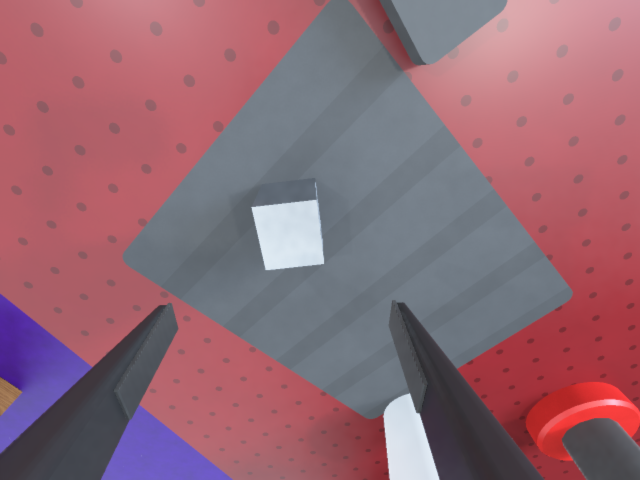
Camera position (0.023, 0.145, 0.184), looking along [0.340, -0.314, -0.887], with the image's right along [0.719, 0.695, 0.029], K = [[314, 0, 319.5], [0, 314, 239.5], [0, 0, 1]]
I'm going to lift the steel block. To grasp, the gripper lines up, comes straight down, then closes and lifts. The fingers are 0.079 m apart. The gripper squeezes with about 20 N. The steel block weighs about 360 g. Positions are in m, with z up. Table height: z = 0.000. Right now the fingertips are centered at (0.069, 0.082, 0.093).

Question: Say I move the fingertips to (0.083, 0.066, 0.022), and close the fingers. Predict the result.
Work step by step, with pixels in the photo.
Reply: Open fingertips: (227, 262) and (358, 261)
Their height above the table: 0.022 m
Way in: clear.
The fingers overlap it by 0.015 m from their tips.
They meet a corner or a slope.
That's too steep for friction to hold.
Answer: It slips out as the fingers close.
